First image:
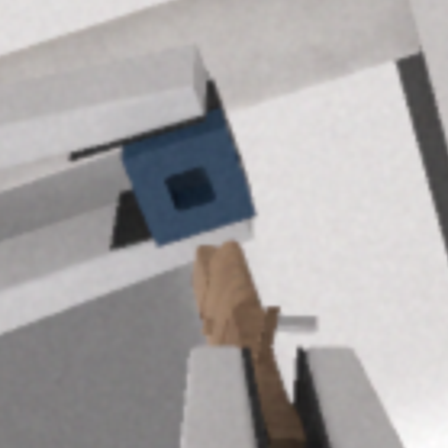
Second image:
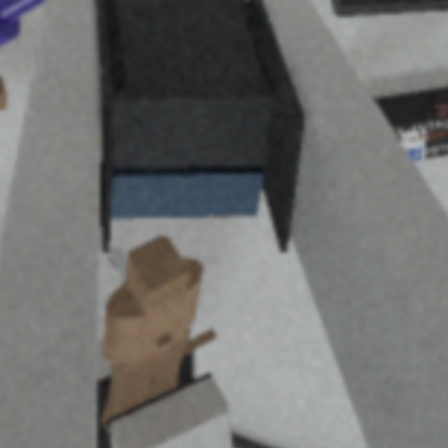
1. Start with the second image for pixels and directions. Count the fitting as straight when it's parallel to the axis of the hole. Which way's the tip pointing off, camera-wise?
Toward the camera.

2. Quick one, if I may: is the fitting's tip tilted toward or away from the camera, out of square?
Toward

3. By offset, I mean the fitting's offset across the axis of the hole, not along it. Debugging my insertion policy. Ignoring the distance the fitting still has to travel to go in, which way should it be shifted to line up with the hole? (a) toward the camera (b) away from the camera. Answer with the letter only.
a

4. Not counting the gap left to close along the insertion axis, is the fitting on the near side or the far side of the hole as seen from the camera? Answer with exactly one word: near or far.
far
